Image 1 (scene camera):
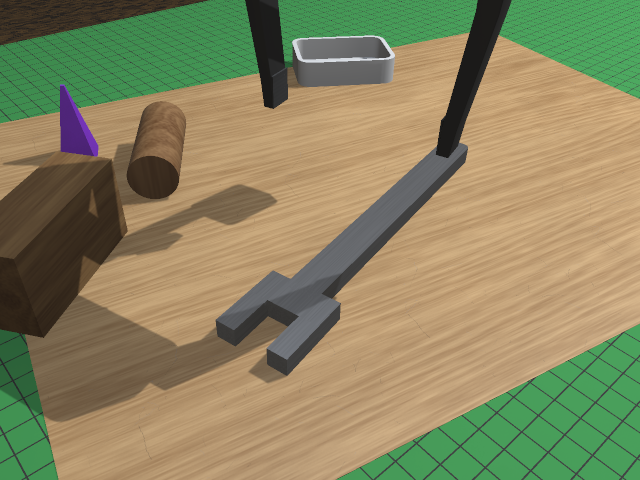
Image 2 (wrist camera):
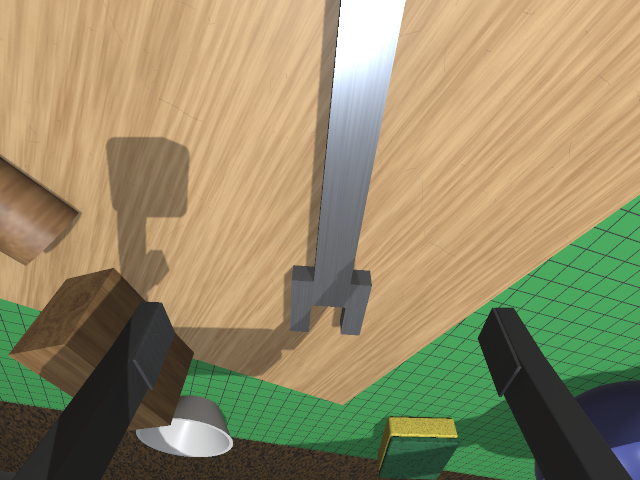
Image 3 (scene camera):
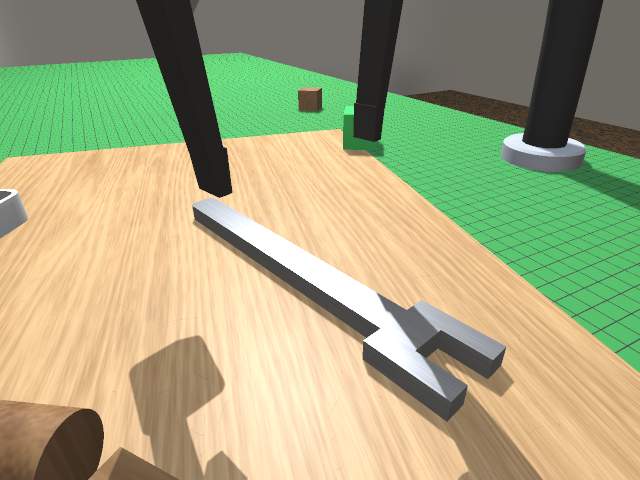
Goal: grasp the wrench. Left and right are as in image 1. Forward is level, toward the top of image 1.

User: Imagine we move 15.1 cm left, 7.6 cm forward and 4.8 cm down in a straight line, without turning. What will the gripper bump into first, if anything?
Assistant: Nothing
